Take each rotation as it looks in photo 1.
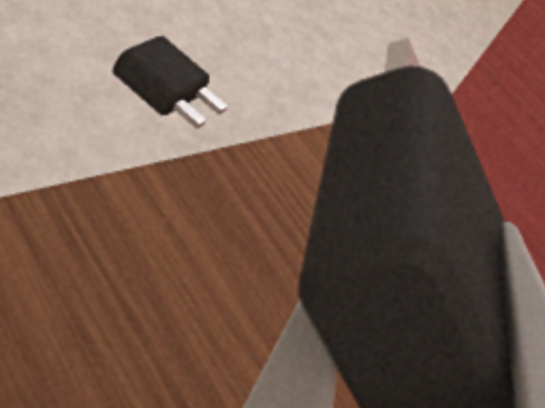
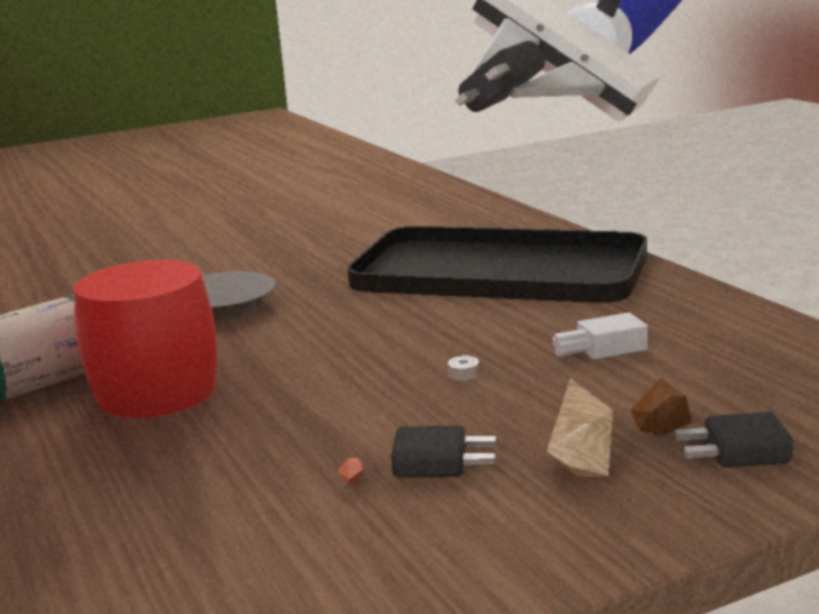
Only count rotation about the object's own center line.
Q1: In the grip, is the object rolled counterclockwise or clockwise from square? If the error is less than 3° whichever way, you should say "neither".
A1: Counterclockwise
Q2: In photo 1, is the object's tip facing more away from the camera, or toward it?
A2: Away
